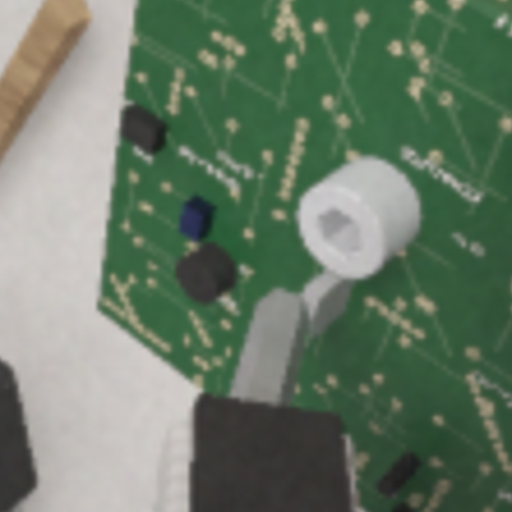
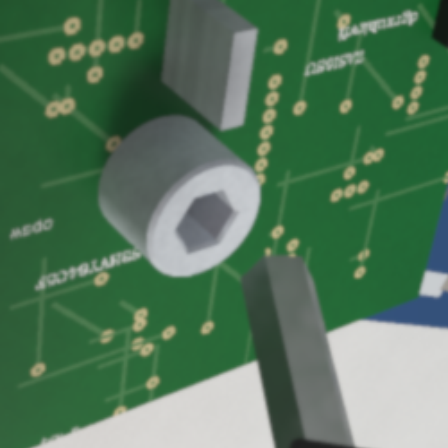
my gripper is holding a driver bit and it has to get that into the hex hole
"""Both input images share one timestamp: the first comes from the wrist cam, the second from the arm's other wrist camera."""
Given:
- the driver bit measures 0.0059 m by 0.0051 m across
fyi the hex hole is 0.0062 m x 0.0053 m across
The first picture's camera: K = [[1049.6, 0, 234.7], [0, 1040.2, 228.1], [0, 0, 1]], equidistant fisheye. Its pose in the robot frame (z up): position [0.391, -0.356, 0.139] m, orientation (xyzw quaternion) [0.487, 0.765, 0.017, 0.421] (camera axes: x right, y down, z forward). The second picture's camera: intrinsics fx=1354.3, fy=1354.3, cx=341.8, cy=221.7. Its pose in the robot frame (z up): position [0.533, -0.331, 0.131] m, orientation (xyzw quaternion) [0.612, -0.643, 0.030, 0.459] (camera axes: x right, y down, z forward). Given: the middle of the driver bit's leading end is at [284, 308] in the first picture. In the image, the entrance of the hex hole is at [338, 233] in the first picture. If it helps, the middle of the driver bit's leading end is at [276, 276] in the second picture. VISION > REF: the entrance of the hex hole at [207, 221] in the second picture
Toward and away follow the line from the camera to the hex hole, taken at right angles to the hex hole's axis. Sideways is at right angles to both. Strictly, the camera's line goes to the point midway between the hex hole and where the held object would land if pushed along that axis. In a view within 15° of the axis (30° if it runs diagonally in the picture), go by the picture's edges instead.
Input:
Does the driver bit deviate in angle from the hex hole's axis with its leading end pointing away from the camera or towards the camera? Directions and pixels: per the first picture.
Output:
away

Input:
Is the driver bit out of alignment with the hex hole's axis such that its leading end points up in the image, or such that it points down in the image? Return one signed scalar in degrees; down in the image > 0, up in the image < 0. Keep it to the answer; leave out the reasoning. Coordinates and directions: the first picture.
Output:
-21

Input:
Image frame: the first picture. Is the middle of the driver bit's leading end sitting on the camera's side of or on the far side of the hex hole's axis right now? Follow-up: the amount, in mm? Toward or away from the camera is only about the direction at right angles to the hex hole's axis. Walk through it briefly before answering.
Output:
The first picture: leading end at [284, 308], hex hole at [338, 233]
The second picture: leading end at [276, 276], hex hole at [207, 221]
Let g be the gap along the axis, d the offset away from the first picture's camera, and s the offset downward in the first picture
s ≈ 2.7 mm
In the first picture it looks 9.4 mm out along the axis: 0.71 g + 0.7 d - 0.01 s = 9.4
In the second picture it looks 6.9 mm out along the axis: 0.77 g - 0.25 d - 0.59 s = 6.9
Solving: g = 11.6 mm, d = 1.7 mm
=> far side, 1.7 mm

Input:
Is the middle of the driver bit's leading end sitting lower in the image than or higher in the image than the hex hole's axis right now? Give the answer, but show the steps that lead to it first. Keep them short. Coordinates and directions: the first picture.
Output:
Leading end at [284, 308], hex hole at [338, 233]
Gap along the axis ≈ 11.6 mm
Pushed straight in, it lands at [346, 259]
Its miss has a component of 24.3 px down in the image
Scale that way ≈ 8.84 px/mm
Offset = 24.3 / 8.84 = 2.7 mm
=> lower

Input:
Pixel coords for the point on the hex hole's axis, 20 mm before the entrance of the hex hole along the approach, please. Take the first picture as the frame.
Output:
[225, 321]

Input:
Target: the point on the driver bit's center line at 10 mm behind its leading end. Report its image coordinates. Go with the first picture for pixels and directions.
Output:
[268, 369]

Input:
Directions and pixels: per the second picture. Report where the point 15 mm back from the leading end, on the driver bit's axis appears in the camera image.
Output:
[309, 423]

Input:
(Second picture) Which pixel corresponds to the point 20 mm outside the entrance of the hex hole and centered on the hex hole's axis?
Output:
[354, 356]

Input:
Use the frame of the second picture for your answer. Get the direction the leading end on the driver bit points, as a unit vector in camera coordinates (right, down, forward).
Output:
[-0.19, -0.67, 0.72]

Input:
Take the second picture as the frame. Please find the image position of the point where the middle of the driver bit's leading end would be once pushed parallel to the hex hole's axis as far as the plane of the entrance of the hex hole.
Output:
[193, 200]
